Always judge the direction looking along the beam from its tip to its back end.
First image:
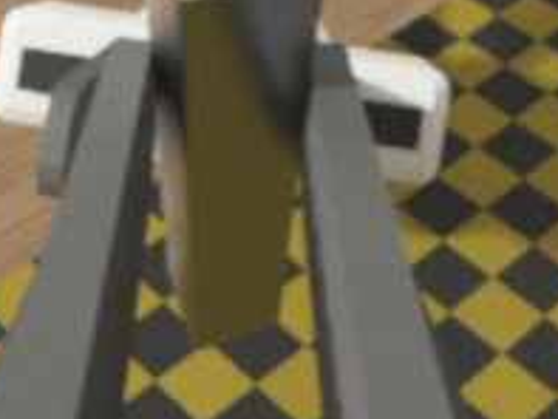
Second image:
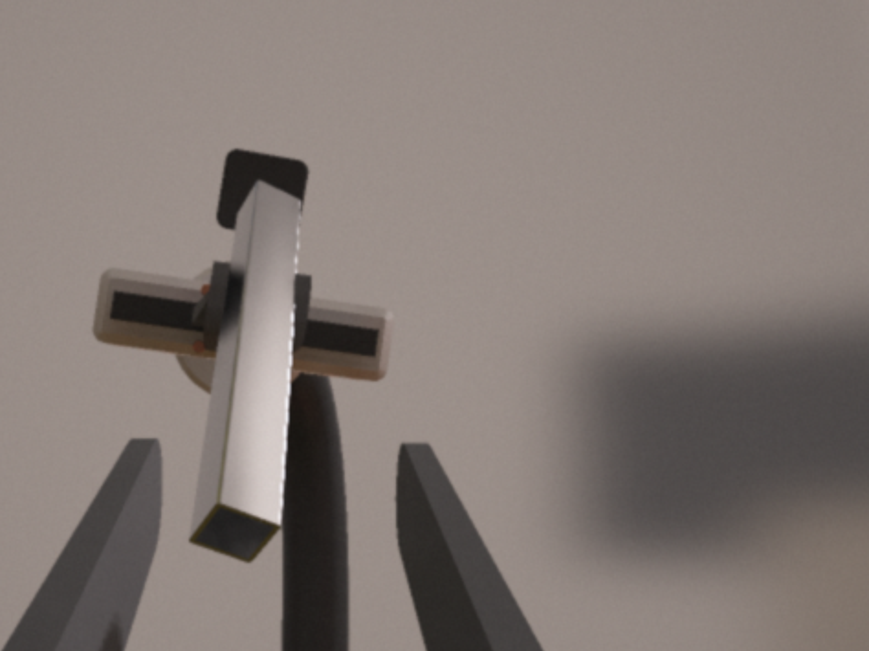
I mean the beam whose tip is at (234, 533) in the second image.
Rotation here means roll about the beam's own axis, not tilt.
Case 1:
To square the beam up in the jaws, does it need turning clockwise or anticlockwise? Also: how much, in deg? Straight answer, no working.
Anticlockwise, 19 deg
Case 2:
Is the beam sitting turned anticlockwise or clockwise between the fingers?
Clockwise
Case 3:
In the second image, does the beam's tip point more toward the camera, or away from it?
Toward
